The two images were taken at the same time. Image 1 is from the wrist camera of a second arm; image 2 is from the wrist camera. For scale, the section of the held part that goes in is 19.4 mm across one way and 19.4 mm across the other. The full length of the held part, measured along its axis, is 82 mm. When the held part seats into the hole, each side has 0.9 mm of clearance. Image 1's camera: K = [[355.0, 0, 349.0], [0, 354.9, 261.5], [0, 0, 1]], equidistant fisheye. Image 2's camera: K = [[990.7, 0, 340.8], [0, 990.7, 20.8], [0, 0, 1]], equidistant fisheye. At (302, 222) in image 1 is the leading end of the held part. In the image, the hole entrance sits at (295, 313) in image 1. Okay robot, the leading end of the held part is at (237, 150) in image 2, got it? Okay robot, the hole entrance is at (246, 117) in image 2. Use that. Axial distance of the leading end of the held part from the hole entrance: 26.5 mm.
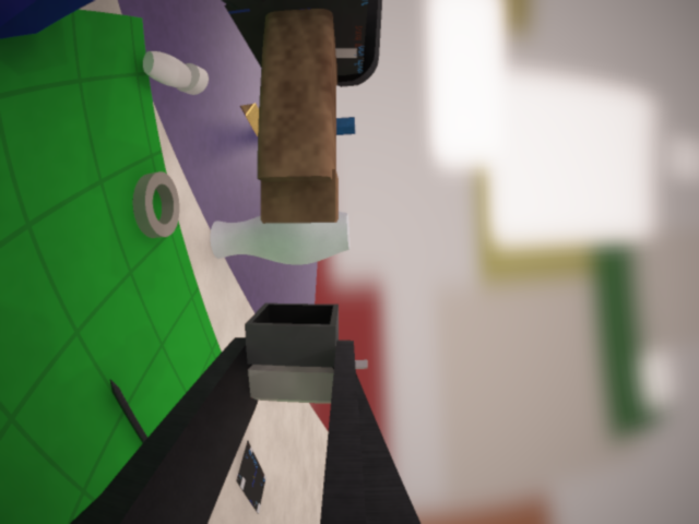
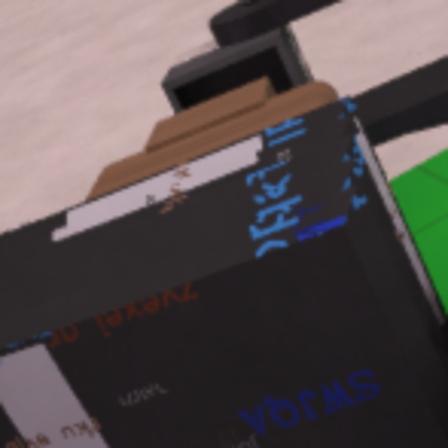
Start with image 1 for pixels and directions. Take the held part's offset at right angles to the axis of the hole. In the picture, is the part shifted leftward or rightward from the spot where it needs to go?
It's shifted rightward.
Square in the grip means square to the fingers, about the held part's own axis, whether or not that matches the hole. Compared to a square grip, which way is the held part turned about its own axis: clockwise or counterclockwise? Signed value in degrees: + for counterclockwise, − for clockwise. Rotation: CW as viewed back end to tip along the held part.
+22
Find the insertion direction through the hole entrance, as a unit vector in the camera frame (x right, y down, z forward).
[-0.01, 0.99, 0.12]
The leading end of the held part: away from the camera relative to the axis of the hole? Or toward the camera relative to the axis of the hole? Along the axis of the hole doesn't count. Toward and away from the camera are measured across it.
toward
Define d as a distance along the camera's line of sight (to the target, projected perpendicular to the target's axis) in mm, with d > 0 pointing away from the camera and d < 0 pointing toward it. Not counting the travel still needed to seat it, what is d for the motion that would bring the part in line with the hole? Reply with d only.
2
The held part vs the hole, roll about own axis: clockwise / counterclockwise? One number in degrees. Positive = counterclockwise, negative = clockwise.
0
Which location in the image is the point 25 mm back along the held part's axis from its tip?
(303, 135)
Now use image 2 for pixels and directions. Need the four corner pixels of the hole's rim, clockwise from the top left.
(171, 88), (275, 45), (321, 145), (219, 186)
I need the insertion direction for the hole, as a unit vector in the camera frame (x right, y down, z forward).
[-0.03, -0.21, 0.98]
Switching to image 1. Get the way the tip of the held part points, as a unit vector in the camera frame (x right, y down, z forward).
[0.00, 0.99, 0.11]
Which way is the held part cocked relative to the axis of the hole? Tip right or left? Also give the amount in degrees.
0°
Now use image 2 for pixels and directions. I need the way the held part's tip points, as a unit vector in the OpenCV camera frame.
[-0.02, -0.22, 0.98]
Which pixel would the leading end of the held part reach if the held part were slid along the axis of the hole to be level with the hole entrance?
(248, 103)
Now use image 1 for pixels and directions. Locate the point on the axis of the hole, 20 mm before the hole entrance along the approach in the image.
(294, 245)
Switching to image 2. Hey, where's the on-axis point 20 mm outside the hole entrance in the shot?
(238, 153)
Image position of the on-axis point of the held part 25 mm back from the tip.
(223, 212)
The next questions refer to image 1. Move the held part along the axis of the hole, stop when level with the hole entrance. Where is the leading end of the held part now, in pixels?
(303, 314)
